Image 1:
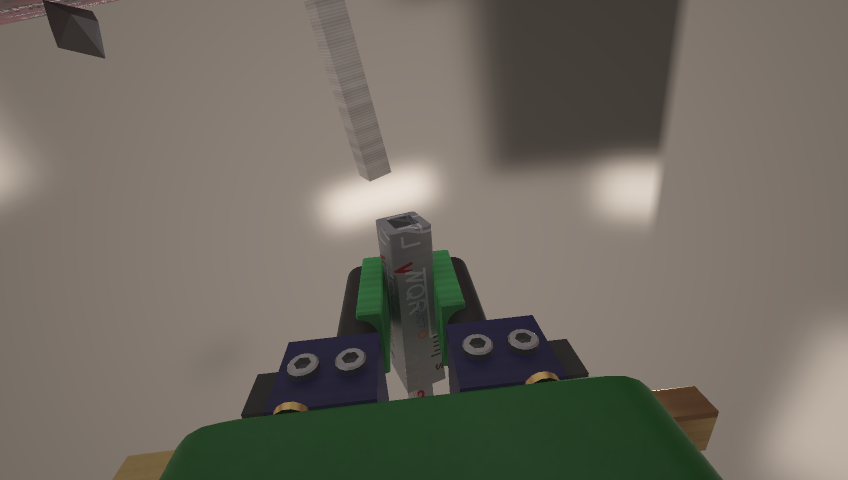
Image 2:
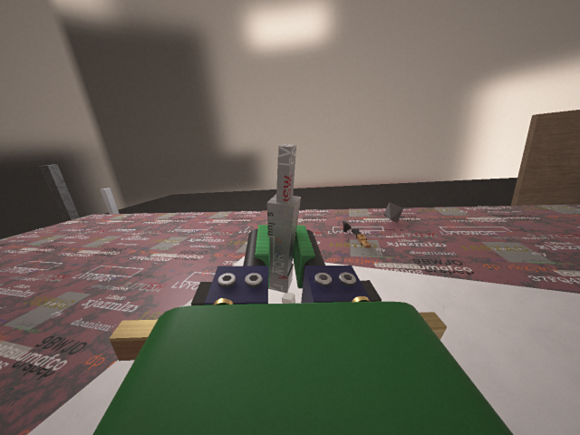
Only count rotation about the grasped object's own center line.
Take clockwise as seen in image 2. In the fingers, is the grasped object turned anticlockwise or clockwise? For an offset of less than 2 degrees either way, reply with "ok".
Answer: Clockwise
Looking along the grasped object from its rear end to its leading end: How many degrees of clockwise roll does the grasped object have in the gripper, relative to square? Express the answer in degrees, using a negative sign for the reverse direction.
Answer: 19.3
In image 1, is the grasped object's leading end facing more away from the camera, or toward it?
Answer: Toward
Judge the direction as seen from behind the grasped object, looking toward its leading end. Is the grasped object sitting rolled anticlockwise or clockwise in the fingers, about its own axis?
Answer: Clockwise
